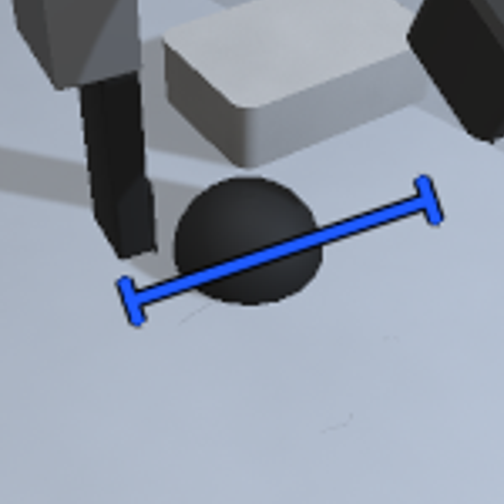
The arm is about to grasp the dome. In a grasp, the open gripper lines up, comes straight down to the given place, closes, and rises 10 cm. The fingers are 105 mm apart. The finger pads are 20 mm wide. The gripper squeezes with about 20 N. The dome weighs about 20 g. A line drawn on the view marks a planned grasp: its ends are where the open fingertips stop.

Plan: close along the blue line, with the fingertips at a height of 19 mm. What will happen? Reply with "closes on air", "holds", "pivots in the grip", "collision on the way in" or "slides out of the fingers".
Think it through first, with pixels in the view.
Open fingertips: (131, 301) and (429, 200)
Way in: clear.
The fingers overlap it by 3 mm from their tips.
They meet a corner or a slope.
That's too steep for friction to hold.
Answer: slides out of the fingers
